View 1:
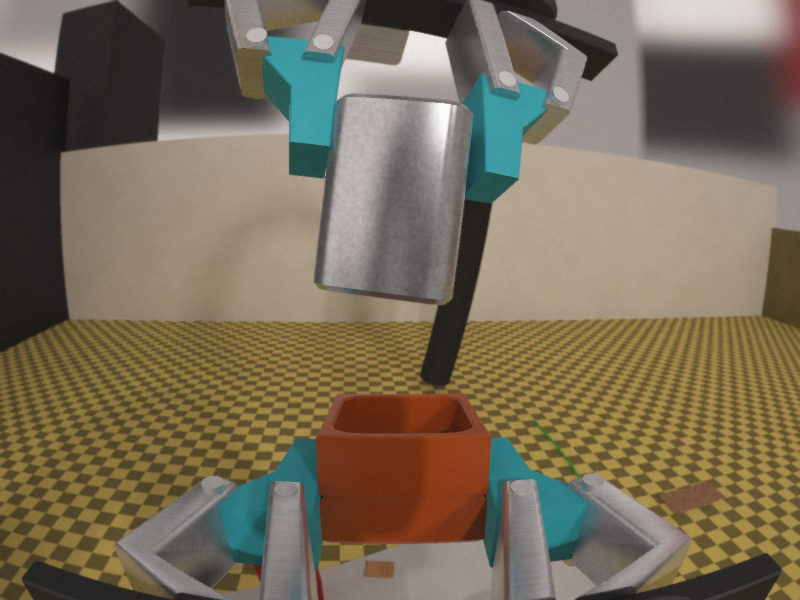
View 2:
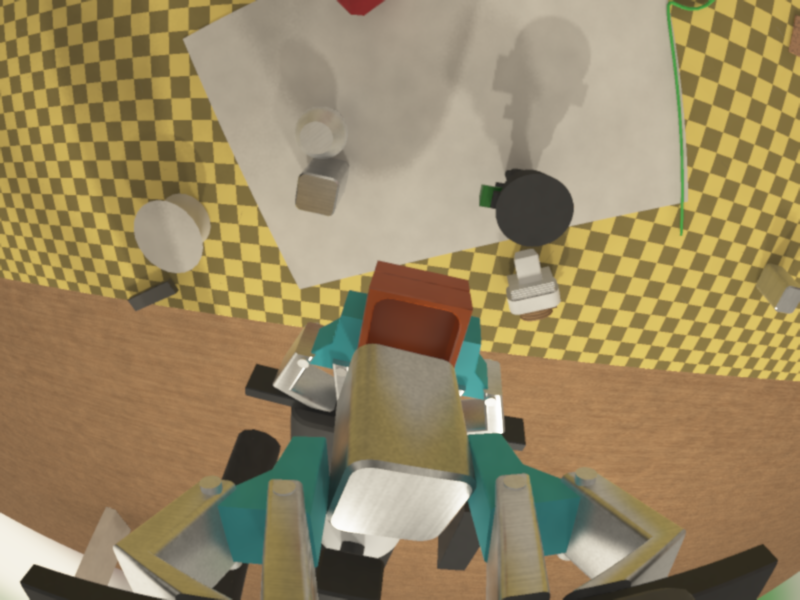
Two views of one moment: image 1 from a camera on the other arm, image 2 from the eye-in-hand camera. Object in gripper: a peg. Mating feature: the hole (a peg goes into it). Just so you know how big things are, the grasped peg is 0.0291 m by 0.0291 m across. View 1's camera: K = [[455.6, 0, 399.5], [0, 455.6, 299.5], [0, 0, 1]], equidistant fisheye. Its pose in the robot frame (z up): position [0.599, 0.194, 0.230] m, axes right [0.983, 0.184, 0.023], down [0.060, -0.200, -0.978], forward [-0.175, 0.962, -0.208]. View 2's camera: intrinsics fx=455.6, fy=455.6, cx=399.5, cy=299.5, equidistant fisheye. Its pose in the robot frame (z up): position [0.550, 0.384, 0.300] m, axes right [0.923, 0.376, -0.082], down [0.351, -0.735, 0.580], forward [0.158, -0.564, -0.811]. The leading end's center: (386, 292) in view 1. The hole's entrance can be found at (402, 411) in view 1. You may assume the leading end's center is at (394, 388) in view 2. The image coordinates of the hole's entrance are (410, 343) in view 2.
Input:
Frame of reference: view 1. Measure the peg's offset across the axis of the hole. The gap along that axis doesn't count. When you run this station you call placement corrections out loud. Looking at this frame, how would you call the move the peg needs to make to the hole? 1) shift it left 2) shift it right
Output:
2
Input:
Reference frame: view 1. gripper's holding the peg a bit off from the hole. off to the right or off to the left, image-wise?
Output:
to the left
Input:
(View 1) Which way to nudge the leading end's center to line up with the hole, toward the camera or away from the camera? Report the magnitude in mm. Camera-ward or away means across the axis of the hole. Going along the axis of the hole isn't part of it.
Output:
Toward, 1 mm
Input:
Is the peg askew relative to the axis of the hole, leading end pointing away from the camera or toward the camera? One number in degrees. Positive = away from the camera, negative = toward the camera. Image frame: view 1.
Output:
+4
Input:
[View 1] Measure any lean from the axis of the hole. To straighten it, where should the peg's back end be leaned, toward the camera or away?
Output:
It should be leaned away from the camera.
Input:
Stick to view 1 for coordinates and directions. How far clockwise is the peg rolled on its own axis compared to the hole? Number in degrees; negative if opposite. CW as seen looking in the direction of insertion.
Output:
+7
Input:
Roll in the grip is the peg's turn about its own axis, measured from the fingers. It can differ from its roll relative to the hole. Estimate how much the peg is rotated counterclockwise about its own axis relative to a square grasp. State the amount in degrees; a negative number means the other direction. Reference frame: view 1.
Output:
-18
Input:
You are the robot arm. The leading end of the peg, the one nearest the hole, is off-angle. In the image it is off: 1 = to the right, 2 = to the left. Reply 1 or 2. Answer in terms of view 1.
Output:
2
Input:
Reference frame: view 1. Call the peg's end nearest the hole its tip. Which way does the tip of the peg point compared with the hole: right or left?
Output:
Left
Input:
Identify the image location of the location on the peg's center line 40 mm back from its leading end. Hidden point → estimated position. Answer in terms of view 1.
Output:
(408, 118)
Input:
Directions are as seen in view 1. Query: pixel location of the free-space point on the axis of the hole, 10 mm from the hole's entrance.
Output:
(402, 369)
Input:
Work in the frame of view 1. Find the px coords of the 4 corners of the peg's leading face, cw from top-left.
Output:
(312, 288), (343, 281), (446, 294), (445, 306)
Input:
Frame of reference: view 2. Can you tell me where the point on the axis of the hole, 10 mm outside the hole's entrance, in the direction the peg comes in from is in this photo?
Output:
(408, 359)
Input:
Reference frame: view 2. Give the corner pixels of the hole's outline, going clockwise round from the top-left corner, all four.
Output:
(375, 296), (463, 315), (441, 385), (360, 369)
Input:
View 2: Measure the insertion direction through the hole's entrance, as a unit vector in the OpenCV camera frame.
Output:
[0.07, -0.44, 0.90]
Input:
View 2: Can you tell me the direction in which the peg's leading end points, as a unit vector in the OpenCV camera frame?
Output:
[-0.03, -0.52, 0.85]
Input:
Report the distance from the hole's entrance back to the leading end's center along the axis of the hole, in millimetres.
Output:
28 mm
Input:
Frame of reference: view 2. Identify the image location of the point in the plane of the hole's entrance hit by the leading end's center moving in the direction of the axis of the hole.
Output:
(400, 338)
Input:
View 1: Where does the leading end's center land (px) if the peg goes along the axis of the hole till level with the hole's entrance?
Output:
(387, 410)
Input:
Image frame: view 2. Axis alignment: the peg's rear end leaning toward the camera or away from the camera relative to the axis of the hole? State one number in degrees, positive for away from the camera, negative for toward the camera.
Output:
+5
